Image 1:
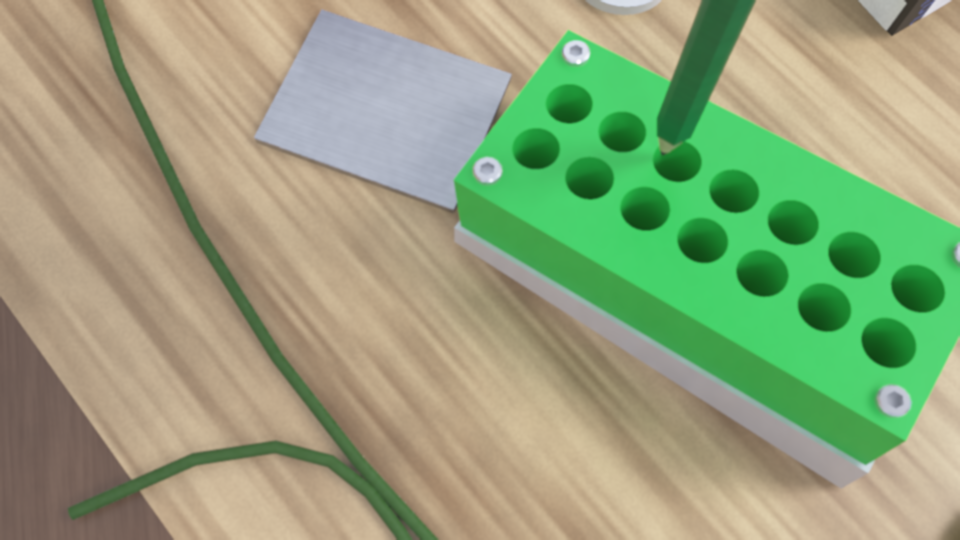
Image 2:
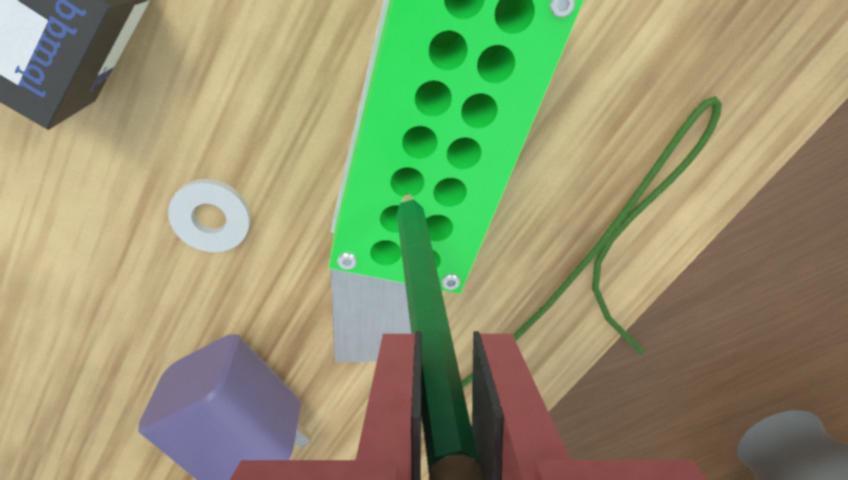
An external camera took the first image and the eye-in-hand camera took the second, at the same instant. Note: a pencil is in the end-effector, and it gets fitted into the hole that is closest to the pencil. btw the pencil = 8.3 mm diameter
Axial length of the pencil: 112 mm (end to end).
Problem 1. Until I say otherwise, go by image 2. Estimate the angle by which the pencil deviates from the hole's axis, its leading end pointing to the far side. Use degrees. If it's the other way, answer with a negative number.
4
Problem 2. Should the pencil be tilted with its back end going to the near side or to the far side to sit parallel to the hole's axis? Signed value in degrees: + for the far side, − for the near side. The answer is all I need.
4
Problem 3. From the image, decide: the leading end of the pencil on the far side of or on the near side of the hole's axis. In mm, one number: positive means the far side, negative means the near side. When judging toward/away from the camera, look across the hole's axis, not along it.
3.4
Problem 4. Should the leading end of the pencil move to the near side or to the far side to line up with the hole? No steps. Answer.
near side
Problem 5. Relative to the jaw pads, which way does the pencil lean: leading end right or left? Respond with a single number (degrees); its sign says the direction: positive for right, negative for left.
-6
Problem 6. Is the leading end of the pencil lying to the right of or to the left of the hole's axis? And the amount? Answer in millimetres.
left, 0.3 mm
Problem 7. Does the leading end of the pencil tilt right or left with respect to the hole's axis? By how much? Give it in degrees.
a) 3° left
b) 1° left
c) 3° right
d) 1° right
a
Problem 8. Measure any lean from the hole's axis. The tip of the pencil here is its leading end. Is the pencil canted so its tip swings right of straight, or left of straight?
Left
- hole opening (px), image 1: (677, 160)
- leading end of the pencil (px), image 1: (662, 153)
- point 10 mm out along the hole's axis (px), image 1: (684, 137)
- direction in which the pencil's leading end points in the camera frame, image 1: [0.00, 0.32, 0.95]
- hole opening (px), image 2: (407, 182)
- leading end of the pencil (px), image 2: (407, 193)
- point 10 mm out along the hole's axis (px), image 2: (408, 198)
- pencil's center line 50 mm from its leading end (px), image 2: (422, 284)
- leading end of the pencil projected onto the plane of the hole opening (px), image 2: (406, 192)
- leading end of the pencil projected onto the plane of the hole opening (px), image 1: (662, 156)
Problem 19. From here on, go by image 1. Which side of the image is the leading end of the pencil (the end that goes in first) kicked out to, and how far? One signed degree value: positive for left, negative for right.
4°
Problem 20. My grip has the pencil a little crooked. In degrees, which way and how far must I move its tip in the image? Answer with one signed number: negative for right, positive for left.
-4°
